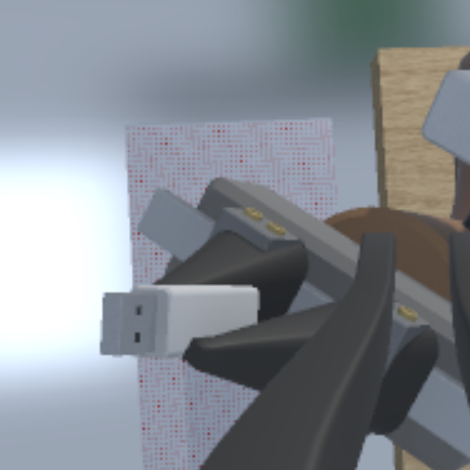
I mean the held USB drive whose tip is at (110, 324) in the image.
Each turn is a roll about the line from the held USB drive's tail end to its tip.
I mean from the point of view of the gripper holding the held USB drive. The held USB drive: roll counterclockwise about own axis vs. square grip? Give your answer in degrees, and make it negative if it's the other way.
-28

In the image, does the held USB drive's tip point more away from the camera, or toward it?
toward
